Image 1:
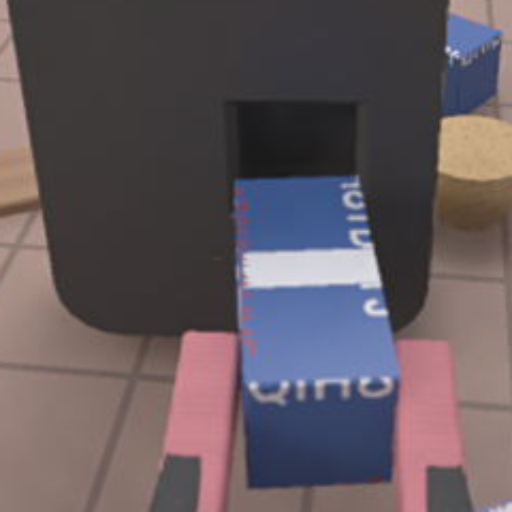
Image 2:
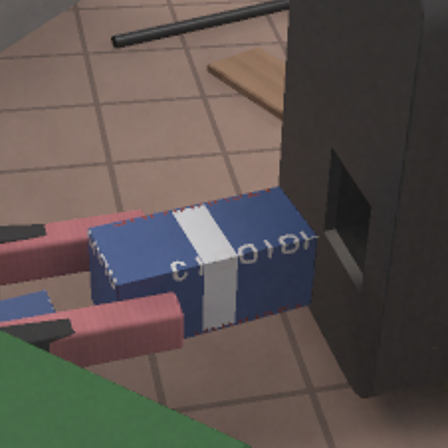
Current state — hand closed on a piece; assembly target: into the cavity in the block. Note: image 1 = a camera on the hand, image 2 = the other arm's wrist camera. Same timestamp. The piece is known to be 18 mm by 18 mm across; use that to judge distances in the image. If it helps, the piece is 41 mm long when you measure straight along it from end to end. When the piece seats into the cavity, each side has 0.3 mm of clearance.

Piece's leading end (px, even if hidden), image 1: (295, 225)
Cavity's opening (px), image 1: (297, 161)
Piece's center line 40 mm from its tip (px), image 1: (320, 431)
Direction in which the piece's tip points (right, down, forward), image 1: [-0.06, -0.52, 0.85]
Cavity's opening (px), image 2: (346, 220)
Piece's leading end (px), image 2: (296, 245)
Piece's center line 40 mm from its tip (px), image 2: (108, 291)
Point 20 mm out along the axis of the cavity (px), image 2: (254, 234)
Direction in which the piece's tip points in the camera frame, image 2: [0.88, -0.21, 0.42]
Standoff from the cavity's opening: 11 mm
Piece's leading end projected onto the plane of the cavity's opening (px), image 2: (344, 237)
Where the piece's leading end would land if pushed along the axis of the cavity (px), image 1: (297, 184)
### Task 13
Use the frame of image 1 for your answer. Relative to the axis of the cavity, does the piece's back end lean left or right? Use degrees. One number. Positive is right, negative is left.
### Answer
6
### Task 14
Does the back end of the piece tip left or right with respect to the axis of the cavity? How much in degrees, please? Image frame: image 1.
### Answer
Right, 6°
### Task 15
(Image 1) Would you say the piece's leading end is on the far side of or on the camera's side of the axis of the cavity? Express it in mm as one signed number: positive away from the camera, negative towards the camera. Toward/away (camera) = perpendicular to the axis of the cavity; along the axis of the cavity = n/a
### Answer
4
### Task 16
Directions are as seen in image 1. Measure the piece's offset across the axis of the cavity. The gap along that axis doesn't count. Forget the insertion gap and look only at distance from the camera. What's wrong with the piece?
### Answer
Too far from the camera.
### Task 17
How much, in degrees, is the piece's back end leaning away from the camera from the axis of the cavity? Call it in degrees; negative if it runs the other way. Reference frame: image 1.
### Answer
0
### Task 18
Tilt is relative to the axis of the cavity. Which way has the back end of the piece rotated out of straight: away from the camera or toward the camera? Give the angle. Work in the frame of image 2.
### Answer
Toward the camera, 5°
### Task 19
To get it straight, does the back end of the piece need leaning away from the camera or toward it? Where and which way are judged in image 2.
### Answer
Away from the camera
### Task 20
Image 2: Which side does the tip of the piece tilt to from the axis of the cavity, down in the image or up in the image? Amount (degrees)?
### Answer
Up, 4°
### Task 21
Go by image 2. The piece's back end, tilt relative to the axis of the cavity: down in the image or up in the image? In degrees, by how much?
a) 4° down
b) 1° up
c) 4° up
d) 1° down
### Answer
a
